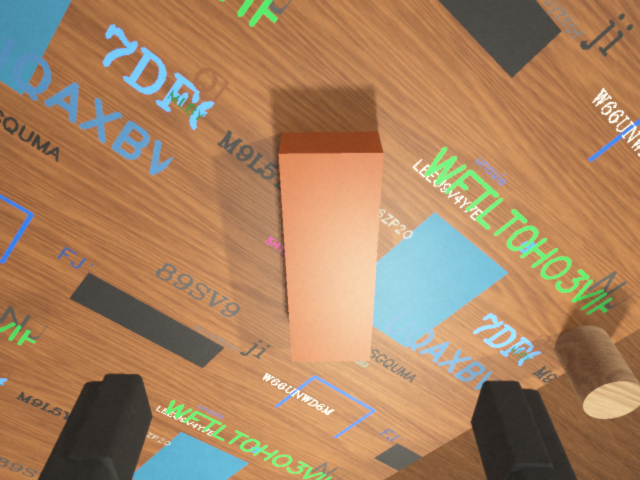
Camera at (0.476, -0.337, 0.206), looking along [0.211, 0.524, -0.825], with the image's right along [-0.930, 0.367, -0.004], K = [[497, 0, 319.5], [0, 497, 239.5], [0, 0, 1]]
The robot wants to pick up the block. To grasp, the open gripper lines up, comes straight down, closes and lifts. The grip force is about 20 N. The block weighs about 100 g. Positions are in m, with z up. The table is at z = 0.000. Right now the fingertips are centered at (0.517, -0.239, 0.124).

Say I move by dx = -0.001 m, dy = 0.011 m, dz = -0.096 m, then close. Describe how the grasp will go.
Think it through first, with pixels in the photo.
Open fingertips: (229, 225) and (426, 229)
Their height above the table: 0.028 m
Way in: clear.
Between the pads: nothing. They close 0.006 m short of it.
Answer: The fingers miss it, and close on air.
